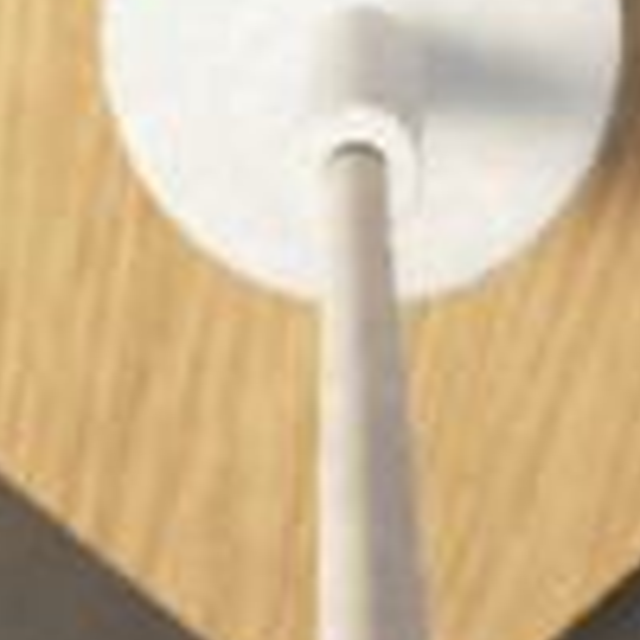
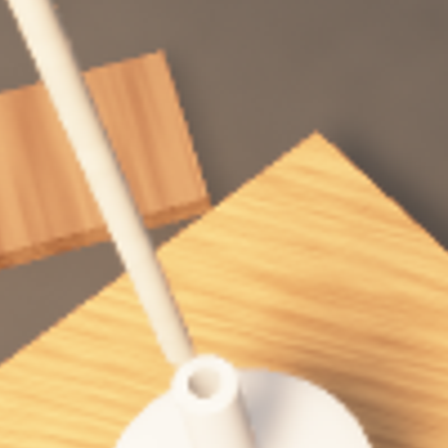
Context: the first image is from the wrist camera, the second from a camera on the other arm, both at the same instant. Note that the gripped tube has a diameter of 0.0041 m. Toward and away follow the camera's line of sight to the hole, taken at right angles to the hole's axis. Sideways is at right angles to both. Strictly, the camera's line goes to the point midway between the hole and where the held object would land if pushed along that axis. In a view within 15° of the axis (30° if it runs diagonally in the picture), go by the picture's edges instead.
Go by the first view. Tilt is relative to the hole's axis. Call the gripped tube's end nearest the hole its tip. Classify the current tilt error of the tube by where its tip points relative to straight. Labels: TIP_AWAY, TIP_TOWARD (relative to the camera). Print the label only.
TIP_AWAY
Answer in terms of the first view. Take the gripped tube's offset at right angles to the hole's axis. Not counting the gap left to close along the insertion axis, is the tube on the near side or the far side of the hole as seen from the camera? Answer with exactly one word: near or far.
near
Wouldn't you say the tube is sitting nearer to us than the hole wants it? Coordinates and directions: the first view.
Yes
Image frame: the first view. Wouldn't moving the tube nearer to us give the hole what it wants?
No
